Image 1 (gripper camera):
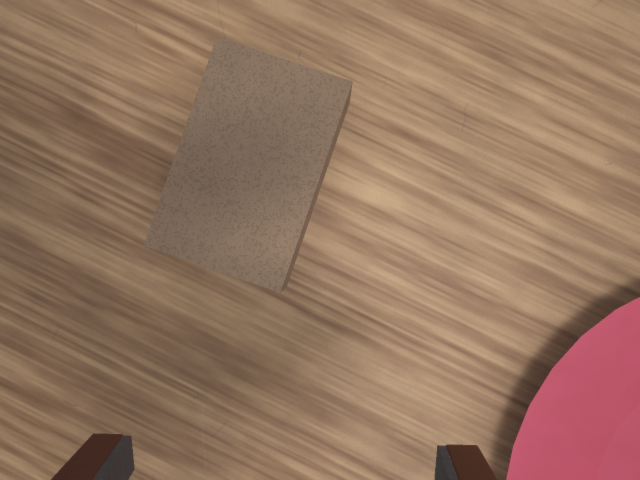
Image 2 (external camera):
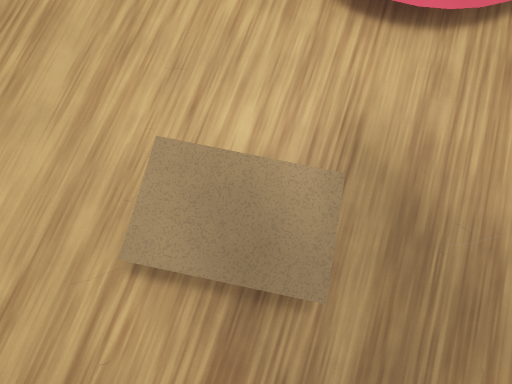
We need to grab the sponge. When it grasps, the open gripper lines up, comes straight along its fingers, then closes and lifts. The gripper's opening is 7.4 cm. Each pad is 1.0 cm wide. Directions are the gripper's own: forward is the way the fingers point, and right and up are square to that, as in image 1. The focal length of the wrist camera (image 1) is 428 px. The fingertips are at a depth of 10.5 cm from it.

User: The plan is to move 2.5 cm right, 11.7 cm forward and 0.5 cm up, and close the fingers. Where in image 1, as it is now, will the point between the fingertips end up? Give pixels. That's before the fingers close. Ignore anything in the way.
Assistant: (358, 282)

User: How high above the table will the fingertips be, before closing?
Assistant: 1.0 cm

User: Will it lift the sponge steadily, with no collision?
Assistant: No

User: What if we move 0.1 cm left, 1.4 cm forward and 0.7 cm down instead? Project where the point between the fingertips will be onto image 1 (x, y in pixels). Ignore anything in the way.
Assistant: (284, 440)

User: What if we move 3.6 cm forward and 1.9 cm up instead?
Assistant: (295, 322)
